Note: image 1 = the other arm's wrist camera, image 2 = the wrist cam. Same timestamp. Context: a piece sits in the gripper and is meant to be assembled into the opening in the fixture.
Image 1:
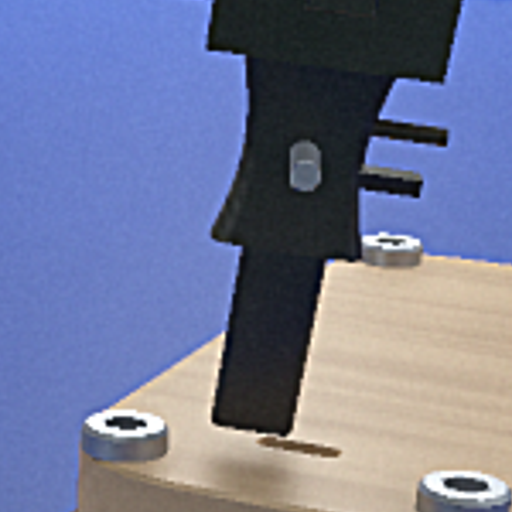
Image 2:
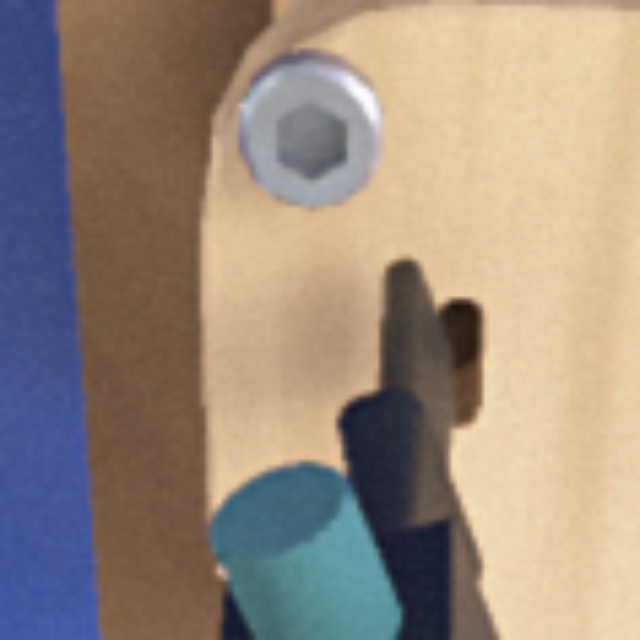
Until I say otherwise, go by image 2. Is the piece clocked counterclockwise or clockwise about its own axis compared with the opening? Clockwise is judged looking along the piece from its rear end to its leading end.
Counterclockwise
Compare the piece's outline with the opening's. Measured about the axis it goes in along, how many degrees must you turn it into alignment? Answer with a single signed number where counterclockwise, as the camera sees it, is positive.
-20.2 degrees
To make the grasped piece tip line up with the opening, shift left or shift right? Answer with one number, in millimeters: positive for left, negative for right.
-2.0
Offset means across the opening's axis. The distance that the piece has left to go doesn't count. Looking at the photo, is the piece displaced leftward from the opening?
Yes
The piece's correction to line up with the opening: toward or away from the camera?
Away
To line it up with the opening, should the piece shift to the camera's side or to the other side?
the other side
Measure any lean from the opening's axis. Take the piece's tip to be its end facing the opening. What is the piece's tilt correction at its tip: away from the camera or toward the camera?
The tip needs 6.3° away from the camera.
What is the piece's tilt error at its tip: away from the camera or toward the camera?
The tip is off by 6.3° toward the camera.
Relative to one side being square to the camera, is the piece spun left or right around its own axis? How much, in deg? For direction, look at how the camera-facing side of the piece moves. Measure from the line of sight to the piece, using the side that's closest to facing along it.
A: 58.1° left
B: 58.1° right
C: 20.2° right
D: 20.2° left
D
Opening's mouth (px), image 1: [298, 447]
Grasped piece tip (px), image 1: [250, 427]
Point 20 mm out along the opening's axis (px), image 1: [323, 192]
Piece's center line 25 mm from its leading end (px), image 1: [312, 107]
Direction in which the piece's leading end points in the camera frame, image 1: [-0.12, 0.86, 0.49]
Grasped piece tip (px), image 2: [418, 314]
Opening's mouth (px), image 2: [458, 364]
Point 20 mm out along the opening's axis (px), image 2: [465, 576]
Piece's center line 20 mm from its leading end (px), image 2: [409, 570]
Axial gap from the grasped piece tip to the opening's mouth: 1.7 mm
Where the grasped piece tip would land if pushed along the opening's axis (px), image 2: [418, 298]
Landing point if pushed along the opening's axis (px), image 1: [249, 447]
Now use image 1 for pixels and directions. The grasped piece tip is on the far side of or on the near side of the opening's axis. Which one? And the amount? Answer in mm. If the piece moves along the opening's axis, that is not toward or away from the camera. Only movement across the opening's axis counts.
Near side, 1.0 mm
